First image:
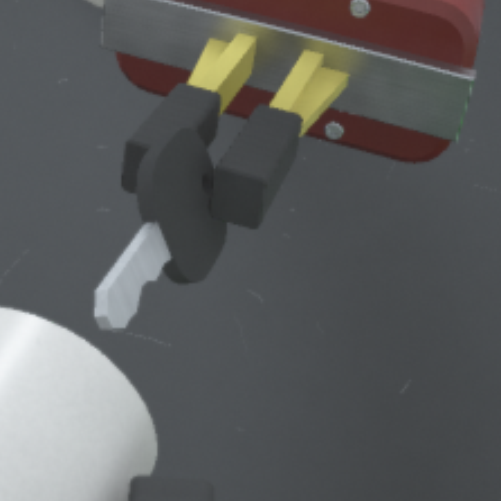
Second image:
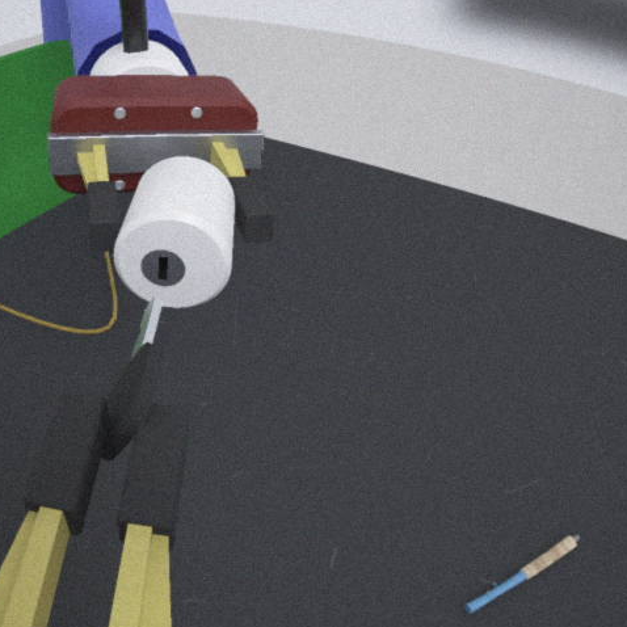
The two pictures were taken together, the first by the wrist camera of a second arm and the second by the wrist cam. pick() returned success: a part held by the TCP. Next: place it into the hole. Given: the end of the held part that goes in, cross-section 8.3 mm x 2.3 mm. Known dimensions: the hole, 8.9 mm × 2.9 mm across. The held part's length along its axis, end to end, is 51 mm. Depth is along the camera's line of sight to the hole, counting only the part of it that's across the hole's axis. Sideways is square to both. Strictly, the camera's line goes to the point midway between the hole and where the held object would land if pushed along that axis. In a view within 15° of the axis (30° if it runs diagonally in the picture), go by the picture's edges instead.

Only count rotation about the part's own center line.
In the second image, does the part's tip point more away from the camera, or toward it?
Away

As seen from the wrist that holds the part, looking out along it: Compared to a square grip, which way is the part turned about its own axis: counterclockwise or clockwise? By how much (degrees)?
27 degrees clockwise

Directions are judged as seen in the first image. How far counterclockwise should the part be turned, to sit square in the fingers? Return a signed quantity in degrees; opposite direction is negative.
-27

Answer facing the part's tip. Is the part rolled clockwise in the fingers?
No
